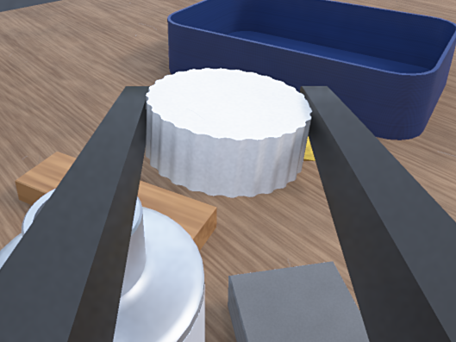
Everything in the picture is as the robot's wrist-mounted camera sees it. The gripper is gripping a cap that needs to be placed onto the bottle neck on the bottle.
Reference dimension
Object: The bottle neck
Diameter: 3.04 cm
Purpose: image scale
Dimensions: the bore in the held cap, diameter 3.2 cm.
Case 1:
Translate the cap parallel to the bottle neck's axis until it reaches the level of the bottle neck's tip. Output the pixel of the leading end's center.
(222, 222)
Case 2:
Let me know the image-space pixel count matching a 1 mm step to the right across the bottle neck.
4.0
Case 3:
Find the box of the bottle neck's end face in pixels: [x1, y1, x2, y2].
[23, 179, 139, 257]
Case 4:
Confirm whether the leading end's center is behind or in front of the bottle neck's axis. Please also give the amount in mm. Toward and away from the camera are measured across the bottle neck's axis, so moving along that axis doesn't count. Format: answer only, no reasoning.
8.4 mm in front
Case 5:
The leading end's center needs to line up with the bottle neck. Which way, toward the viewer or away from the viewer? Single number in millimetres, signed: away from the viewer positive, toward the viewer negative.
8.4
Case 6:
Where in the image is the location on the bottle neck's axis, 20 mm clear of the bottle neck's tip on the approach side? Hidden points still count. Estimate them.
(73, 149)
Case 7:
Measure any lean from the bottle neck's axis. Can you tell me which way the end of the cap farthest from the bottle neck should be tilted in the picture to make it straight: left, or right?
Left
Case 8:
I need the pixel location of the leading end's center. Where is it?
(223, 149)
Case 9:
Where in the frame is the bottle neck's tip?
(83, 214)
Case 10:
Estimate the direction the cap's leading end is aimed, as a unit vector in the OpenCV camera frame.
[-0.08, 0.92, 0.39]
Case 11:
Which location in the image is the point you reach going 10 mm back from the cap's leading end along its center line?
(227, 110)
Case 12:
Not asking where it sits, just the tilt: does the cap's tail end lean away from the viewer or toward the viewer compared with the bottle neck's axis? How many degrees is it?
2 degrees away
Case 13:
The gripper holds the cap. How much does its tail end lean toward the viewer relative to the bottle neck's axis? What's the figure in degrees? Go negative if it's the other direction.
-2
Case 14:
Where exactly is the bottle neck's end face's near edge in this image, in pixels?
(77, 257)
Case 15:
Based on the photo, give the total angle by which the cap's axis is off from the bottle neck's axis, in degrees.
5
